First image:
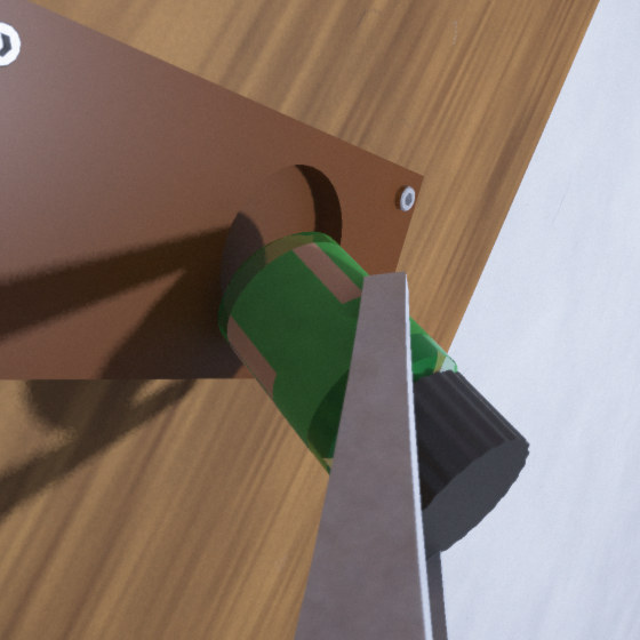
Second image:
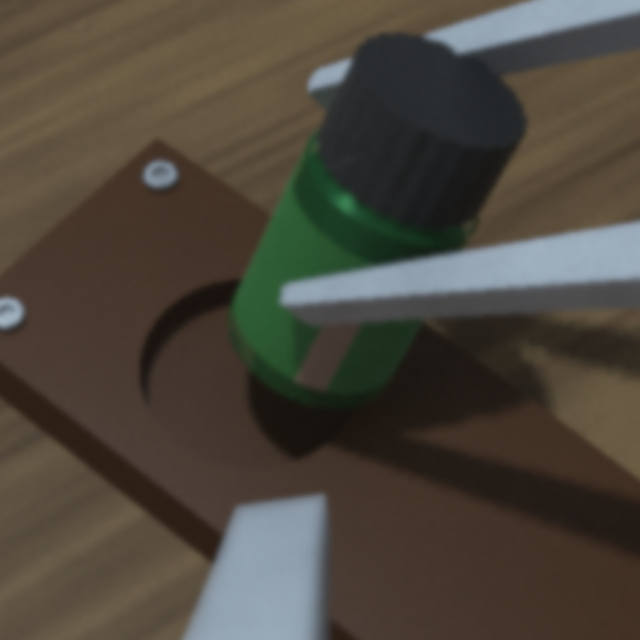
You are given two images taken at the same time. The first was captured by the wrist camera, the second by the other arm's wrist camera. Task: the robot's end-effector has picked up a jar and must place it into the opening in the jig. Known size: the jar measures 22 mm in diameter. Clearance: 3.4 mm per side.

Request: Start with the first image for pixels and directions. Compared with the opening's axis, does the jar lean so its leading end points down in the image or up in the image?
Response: up

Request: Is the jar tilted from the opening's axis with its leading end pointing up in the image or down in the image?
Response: up
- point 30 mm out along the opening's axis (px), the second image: [264, 233]
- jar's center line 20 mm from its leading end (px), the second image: [363, 240]
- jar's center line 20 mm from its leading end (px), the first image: [352, 371]

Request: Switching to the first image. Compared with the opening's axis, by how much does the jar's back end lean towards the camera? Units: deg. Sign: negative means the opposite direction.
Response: +1
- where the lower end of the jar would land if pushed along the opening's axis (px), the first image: [258, 276]
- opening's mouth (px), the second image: [250, 370]
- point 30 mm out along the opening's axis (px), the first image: [445, 308]

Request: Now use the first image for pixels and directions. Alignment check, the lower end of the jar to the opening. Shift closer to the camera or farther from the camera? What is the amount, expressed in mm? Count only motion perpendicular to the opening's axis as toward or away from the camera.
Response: 4.3 mm farther

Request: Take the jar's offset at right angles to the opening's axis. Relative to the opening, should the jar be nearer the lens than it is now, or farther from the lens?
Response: Farther
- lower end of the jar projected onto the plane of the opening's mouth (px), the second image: [301, 368]
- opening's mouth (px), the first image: [286, 252]
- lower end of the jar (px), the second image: [304, 354]

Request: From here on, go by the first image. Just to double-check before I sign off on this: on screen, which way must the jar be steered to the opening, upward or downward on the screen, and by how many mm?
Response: Upward, 5.1 mm

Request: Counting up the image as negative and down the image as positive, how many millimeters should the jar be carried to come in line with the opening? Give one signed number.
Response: -5.1 mm
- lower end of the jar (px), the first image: [275, 282]

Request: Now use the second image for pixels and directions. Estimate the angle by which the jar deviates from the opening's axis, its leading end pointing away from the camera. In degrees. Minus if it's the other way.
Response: -16

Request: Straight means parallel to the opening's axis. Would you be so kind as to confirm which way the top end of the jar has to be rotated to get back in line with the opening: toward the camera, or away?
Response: Toward
